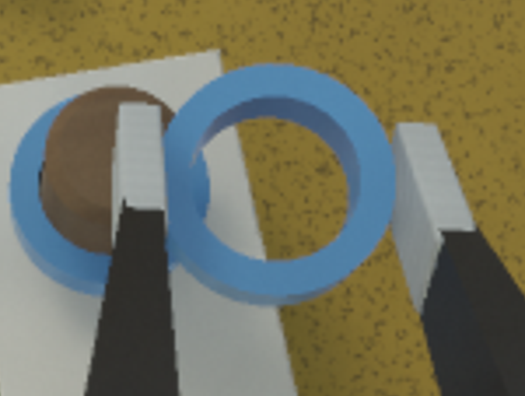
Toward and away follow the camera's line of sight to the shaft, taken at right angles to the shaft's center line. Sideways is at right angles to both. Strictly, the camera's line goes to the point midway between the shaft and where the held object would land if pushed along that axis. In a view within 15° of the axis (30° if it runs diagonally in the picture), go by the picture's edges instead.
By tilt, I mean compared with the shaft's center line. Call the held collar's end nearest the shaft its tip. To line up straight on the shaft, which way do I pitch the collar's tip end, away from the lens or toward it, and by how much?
Toward the lens, 5°
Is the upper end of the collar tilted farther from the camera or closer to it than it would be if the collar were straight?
closer
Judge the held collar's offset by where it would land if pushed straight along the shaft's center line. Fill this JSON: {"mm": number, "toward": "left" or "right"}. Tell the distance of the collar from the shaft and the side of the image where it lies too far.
{"mm": 21, "toward": "right"}
